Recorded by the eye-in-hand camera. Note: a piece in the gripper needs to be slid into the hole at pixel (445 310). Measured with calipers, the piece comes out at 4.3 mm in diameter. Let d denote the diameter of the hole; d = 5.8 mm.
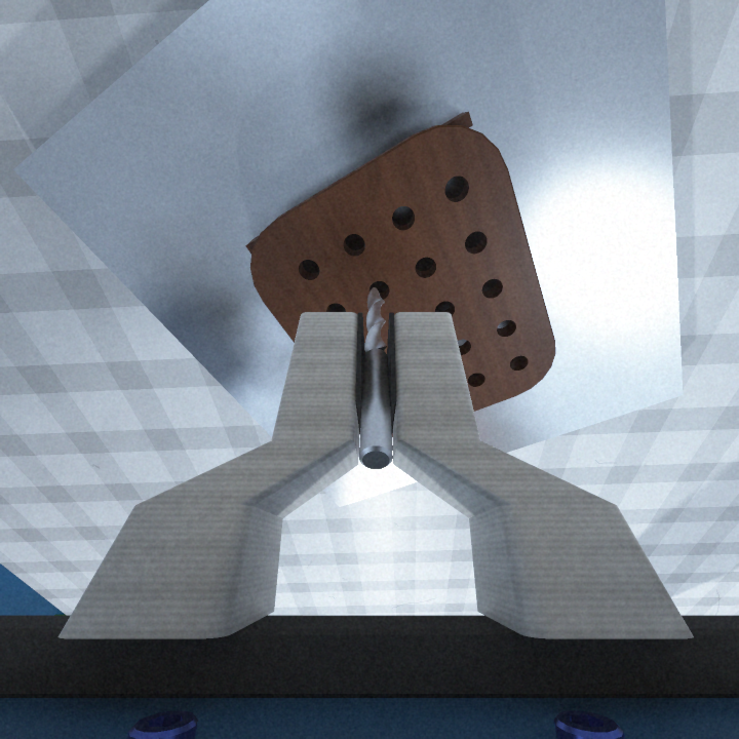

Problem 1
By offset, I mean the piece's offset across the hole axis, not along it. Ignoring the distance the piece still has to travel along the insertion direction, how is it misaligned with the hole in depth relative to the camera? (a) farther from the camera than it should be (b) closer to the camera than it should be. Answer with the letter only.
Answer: b
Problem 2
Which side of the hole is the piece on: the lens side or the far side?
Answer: the lens side
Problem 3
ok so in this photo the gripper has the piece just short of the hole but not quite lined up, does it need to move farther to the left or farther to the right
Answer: farther to the right
